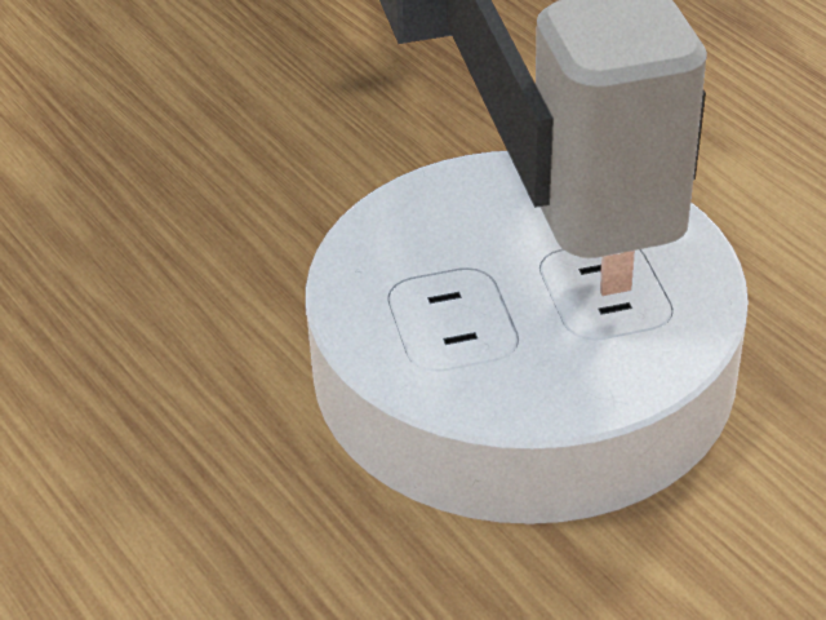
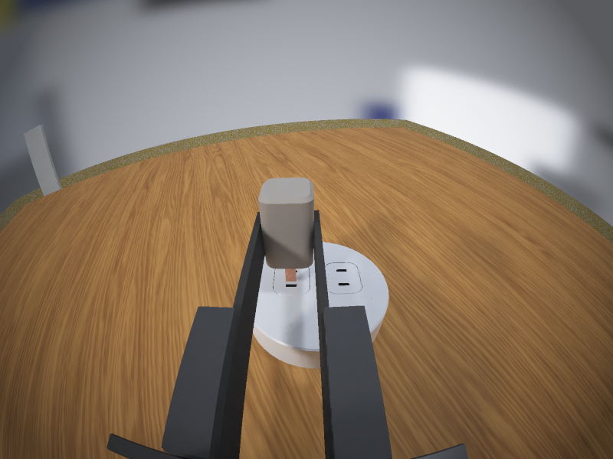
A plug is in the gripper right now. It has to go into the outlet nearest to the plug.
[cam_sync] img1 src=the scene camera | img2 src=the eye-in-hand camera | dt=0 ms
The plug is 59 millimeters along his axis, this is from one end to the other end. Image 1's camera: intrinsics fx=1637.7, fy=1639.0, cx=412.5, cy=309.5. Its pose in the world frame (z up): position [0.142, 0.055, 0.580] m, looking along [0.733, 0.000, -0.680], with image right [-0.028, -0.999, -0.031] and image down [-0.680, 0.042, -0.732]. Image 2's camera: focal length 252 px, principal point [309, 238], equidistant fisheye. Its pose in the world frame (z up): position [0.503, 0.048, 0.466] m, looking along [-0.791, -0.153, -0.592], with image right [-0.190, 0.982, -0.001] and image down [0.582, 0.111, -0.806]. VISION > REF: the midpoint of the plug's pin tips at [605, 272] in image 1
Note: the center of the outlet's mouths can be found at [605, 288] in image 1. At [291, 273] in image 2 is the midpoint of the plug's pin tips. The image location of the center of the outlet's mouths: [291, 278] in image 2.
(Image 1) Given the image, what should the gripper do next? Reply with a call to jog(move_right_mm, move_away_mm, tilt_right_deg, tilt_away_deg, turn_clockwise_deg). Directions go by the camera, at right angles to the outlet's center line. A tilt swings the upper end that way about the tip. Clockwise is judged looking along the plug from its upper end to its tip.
jog(0.1, -0.3, 0, 0, 0)
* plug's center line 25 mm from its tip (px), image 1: [611, 177]
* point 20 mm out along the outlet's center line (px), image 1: [610, 214]
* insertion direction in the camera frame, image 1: [0.03, 0.73, 0.68]
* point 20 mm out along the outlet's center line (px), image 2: [290, 254]
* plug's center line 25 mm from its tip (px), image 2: [289, 242]
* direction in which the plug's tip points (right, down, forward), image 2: [0.00, 0.81, 0.59]
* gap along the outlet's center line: 4.2 mm
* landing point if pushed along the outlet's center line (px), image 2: [291, 278]
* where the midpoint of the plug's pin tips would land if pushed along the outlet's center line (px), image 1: [604, 287]

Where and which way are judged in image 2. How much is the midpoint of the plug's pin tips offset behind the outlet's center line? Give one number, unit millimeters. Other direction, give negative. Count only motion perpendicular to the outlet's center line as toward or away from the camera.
-0.3

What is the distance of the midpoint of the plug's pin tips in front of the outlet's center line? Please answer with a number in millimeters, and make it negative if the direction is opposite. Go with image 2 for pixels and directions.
0.3
